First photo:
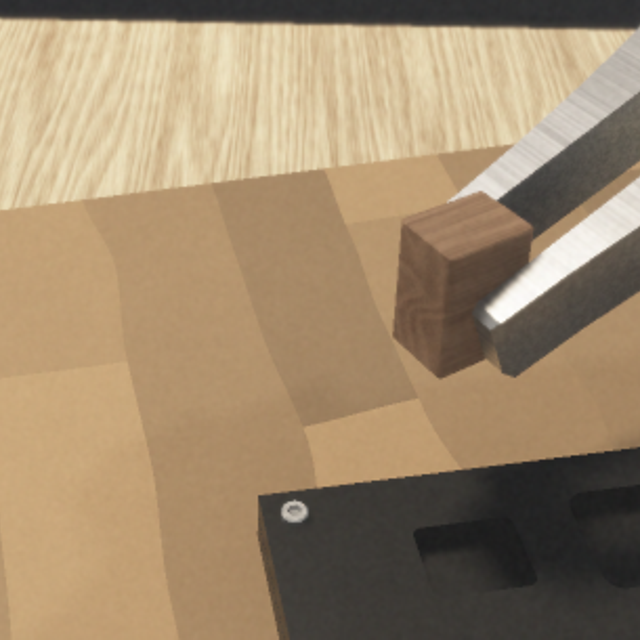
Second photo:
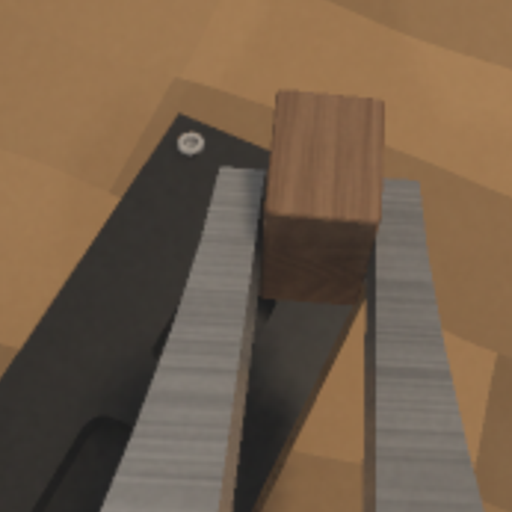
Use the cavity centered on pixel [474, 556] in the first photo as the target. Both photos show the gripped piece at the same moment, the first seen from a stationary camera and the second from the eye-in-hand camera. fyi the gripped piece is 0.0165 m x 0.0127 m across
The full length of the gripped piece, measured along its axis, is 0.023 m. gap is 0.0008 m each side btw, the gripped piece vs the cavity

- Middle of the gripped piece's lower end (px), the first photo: (454, 341)
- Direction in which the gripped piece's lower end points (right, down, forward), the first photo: [0.00, 0.86, 0.51]
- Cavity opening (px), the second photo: (215, 325)
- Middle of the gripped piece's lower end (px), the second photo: (312, 245)
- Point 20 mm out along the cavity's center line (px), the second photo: (208, 270)
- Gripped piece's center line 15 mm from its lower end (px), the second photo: (321, 189)
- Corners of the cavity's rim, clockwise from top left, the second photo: (202, 263), (280, 297), (229, 392), (147, 355)
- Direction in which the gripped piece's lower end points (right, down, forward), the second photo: [-0.14, 0.49, 0.86]
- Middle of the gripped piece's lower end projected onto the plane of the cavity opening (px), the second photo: (305, 349)
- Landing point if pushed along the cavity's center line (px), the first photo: (434, 489)
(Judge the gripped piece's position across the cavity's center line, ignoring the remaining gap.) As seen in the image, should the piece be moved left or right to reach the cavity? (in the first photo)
Right
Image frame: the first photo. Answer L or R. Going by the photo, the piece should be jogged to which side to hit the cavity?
R
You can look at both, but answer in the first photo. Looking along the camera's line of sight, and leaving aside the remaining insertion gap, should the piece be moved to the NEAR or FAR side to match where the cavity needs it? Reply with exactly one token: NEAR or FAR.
NEAR
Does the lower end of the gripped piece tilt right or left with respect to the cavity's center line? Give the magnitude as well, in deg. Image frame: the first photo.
Right, 1.0°
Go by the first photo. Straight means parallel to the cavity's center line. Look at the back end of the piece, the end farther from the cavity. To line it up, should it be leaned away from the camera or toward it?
Toward it
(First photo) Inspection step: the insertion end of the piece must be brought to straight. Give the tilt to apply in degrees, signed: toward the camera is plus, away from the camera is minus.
-2.9°
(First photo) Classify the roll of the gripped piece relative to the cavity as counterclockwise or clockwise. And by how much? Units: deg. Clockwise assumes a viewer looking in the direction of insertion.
Counterclockwise, 21.8°
